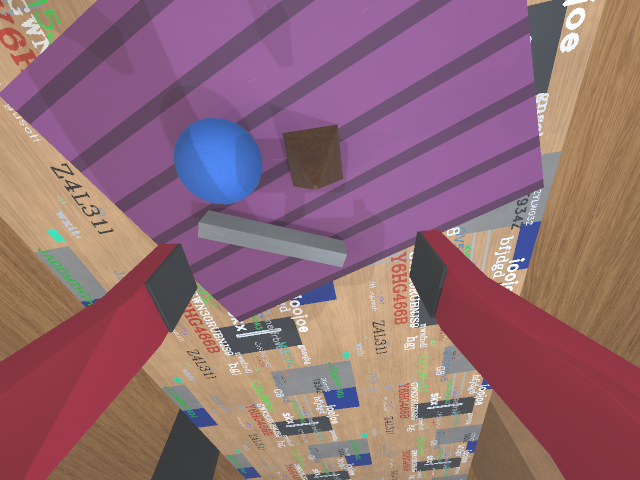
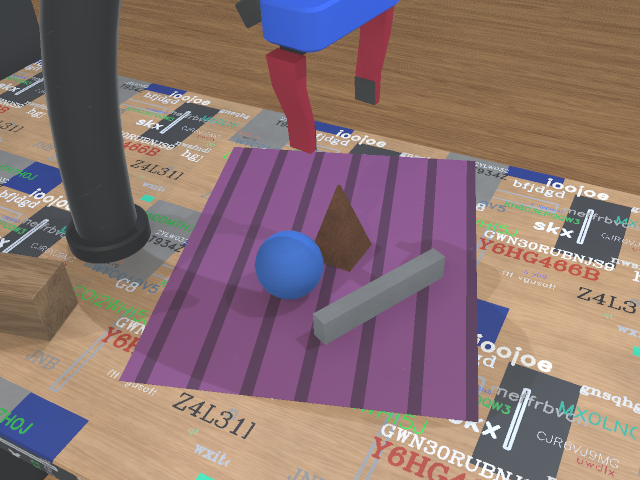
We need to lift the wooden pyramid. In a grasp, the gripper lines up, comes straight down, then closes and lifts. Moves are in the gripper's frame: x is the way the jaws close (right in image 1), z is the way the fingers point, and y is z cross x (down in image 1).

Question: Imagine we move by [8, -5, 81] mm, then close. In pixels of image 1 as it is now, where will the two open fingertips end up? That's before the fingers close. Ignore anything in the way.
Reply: [248, 188] and [385, 181]

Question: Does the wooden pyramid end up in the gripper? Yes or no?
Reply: Yes
